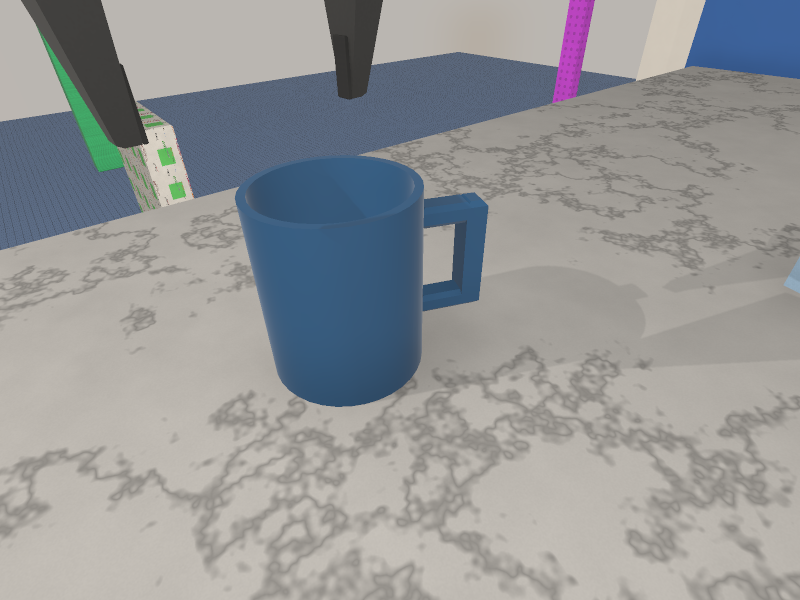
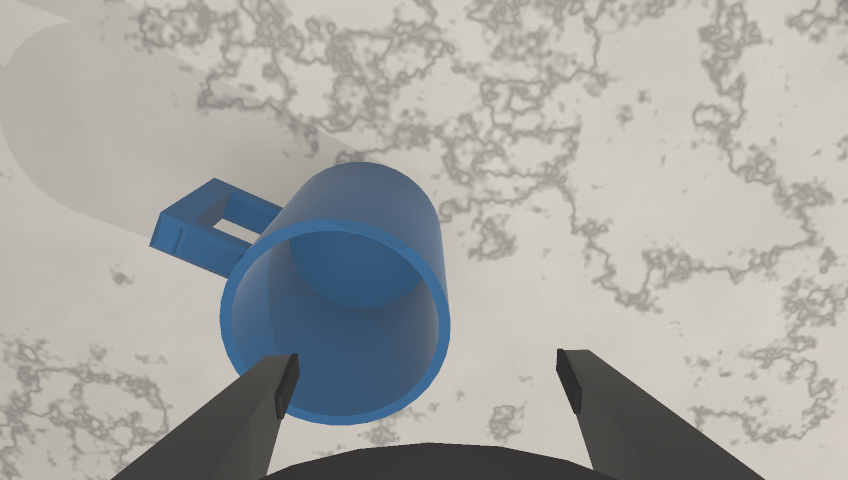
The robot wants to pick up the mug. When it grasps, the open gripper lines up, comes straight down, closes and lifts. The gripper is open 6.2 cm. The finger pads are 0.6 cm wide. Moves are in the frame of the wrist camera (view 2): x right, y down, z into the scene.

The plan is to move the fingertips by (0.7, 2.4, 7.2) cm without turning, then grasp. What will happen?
A finger hits the mug on the way in.

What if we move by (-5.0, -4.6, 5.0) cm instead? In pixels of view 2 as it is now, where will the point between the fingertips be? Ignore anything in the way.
(275, 189)

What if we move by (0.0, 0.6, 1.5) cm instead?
(427, 371)

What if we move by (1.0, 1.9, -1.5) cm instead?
(475, 465)

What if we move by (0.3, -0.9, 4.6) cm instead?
(435, 301)

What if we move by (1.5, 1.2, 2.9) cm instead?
(476, 382)

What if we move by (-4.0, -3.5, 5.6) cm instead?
(308, 222)

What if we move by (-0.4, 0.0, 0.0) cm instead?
(410, 361)

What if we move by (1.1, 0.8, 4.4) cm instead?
(460, 356)
